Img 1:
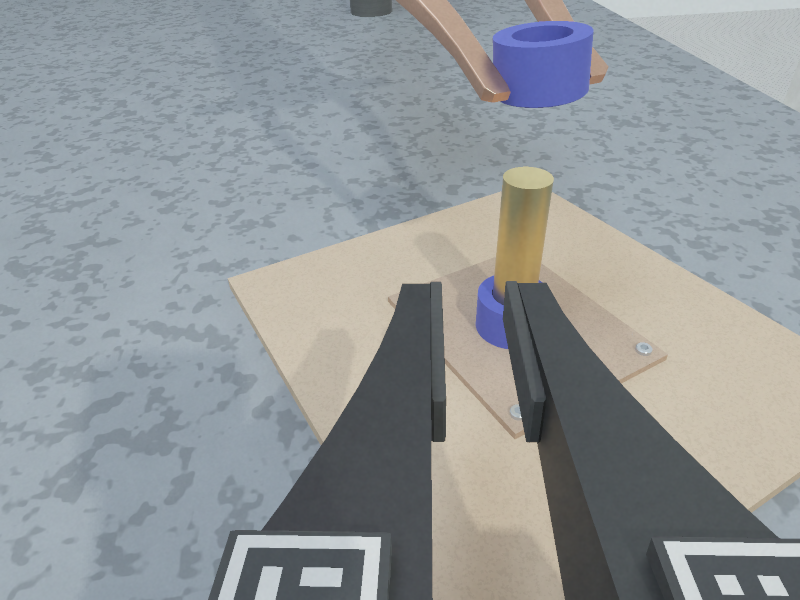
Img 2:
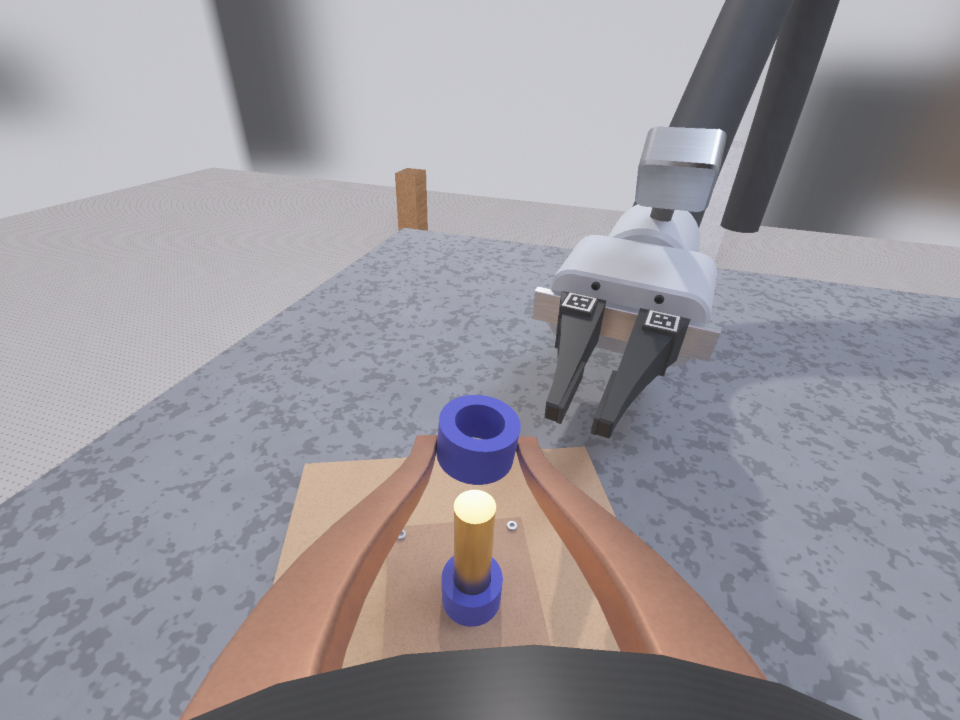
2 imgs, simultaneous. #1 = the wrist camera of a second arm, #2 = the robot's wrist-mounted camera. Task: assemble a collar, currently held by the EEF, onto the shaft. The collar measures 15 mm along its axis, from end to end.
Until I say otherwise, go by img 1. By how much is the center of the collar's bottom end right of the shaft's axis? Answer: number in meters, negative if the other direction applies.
0.0005
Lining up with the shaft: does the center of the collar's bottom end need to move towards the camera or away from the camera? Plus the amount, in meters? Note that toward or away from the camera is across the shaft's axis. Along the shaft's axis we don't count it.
0.0004 m towards
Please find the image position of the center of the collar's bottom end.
(540, 91)
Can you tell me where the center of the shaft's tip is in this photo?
(528, 177)
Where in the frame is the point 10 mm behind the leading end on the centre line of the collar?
(541, 52)
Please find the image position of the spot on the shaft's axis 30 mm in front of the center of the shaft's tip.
(540, 72)
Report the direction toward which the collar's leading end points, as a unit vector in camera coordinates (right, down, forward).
[0.12, 0.79, 0.60]
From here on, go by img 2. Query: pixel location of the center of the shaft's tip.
(475, 506)
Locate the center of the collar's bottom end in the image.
(475, 454)
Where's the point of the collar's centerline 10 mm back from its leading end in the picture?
(478, 432)
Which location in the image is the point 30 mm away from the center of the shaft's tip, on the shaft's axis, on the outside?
(477, 442)
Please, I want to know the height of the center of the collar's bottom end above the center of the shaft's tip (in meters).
0.0248
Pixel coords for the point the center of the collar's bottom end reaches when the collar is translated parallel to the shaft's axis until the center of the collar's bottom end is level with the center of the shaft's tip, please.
(473, 506)
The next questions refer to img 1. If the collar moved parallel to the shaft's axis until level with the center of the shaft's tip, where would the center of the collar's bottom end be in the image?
(530, 177)
